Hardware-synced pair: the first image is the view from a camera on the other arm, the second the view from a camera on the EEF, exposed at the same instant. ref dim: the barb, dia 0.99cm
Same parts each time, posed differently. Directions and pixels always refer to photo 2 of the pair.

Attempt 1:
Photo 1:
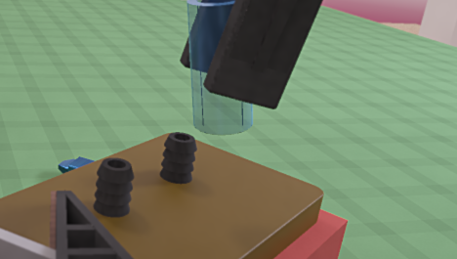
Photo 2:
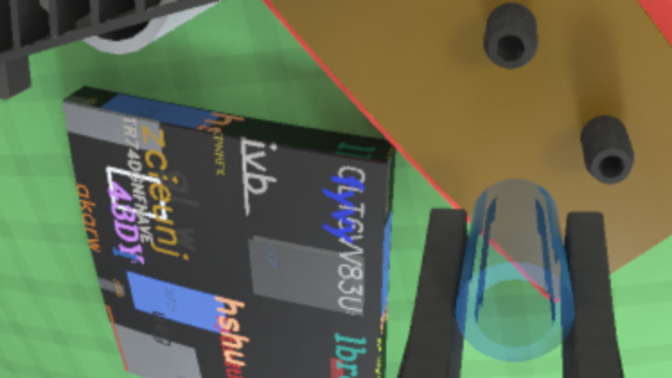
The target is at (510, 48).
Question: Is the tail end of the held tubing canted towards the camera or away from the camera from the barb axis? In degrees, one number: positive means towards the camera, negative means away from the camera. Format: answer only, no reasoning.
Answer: 11

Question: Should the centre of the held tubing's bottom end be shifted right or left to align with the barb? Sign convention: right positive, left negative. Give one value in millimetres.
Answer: -2.1

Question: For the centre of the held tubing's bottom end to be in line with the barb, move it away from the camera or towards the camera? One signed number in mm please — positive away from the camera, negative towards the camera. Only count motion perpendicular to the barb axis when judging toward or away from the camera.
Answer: -27.3

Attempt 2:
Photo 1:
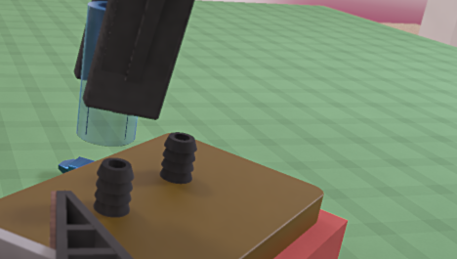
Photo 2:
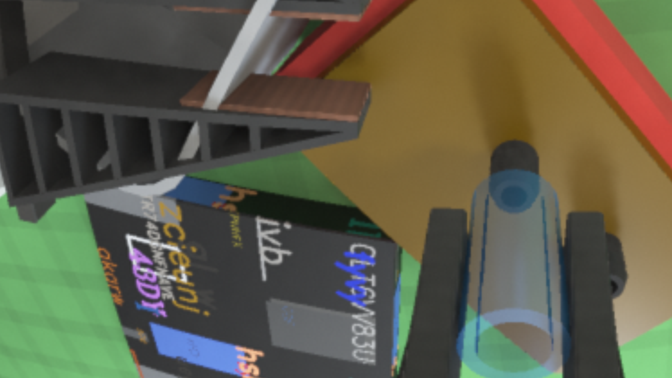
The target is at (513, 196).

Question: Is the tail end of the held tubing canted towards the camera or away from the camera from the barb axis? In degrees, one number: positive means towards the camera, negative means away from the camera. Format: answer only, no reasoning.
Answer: 0

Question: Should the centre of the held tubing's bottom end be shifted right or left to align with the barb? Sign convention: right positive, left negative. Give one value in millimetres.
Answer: -0.2

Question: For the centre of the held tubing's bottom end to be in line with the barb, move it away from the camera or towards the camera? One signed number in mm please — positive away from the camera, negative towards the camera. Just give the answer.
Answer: 3.7

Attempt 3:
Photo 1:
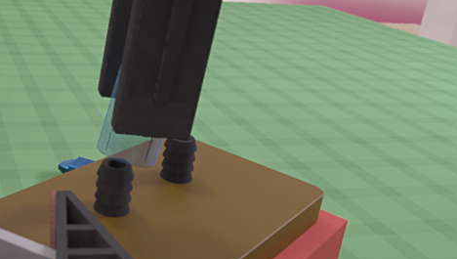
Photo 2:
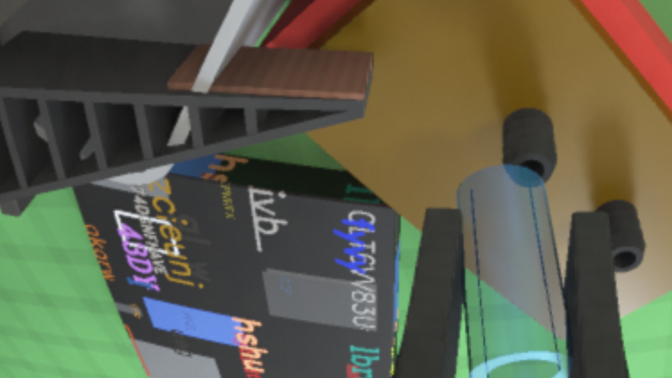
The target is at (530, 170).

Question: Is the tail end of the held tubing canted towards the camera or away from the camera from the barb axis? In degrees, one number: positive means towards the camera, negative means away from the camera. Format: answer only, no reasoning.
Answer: -12

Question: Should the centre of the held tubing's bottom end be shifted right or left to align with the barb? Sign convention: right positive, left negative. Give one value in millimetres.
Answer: 5.3

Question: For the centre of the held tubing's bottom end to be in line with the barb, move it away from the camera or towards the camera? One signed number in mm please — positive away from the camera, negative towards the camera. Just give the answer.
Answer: -0.5

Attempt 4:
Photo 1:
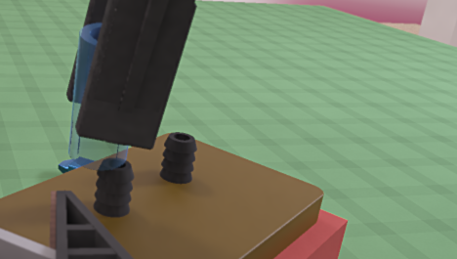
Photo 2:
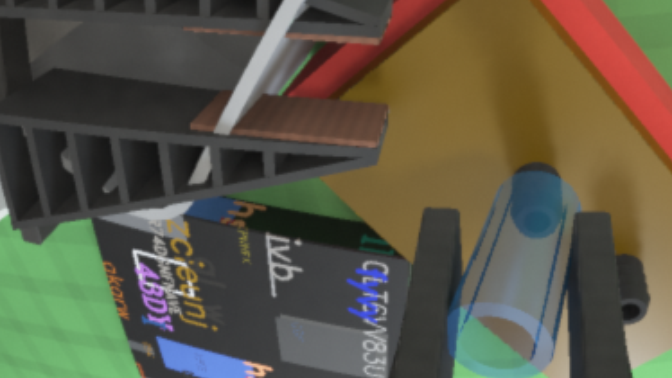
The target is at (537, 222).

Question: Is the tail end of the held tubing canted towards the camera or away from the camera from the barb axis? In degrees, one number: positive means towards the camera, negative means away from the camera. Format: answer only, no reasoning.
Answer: 1

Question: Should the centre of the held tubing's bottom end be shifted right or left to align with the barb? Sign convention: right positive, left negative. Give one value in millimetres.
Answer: -0.2

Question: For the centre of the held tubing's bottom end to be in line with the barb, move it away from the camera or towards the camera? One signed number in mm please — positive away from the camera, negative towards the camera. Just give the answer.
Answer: 5.4

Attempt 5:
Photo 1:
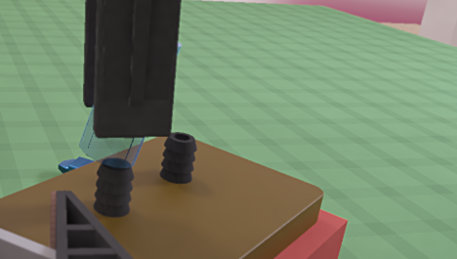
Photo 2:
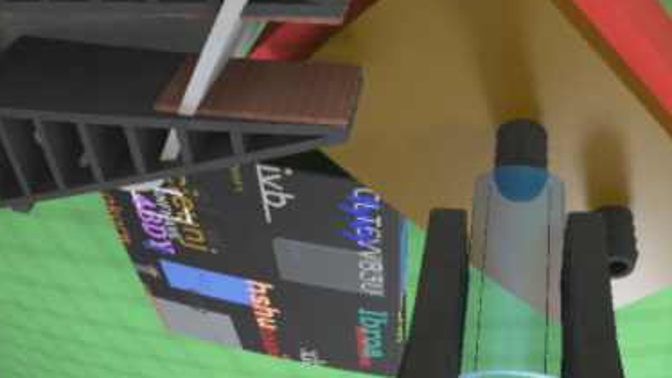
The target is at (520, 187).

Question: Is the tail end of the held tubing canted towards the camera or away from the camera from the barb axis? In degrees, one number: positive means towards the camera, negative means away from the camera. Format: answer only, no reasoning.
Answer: -14

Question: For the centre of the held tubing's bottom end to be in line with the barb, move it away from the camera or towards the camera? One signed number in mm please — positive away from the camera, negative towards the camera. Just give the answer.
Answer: 3.0

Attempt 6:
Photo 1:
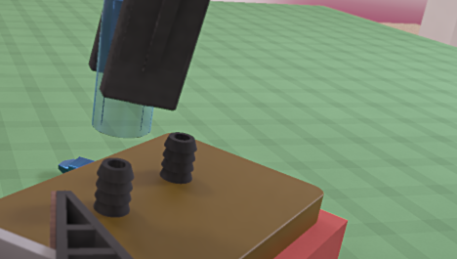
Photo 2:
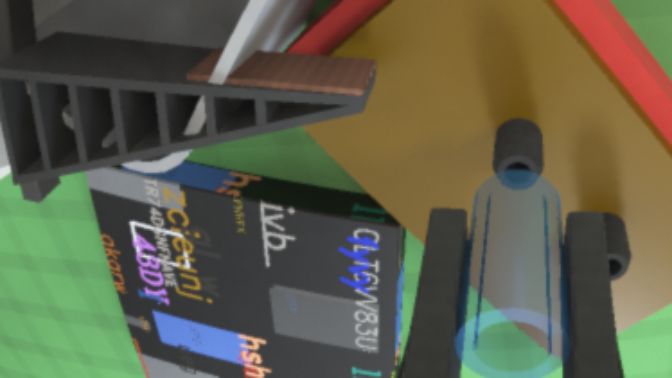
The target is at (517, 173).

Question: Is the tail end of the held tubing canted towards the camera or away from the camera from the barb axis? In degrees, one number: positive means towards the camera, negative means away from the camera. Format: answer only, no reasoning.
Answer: 0

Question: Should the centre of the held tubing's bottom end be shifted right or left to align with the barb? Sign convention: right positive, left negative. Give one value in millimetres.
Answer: 0.0

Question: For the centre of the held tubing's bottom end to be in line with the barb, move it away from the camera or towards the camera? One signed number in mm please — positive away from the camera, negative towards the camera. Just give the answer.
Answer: 0.0
